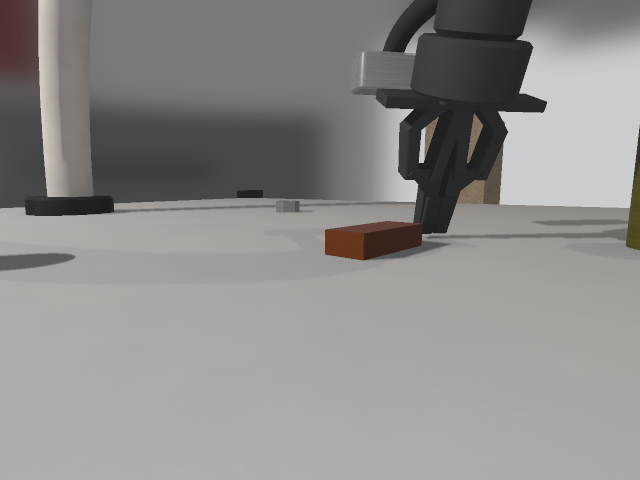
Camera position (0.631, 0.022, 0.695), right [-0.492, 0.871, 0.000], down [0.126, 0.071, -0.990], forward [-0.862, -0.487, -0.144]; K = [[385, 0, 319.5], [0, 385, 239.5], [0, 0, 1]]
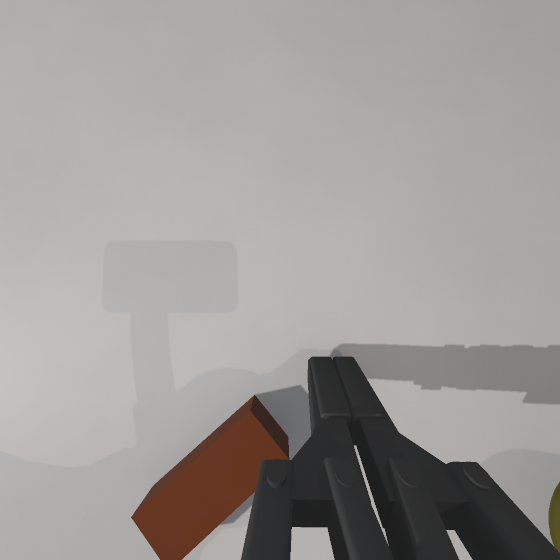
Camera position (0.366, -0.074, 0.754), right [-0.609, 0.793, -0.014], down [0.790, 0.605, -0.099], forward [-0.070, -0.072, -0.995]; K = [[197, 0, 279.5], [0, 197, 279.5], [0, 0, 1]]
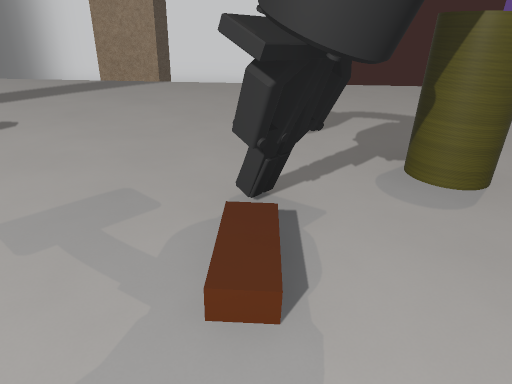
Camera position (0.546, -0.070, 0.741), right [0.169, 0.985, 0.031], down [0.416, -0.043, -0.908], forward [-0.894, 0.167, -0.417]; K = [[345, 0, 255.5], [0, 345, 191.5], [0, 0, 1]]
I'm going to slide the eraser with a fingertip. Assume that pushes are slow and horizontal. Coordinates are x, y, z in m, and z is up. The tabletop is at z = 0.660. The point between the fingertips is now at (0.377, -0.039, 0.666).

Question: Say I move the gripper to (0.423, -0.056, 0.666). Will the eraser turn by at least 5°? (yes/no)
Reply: yes

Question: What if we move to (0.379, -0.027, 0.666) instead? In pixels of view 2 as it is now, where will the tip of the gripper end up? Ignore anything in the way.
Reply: (351, 391)
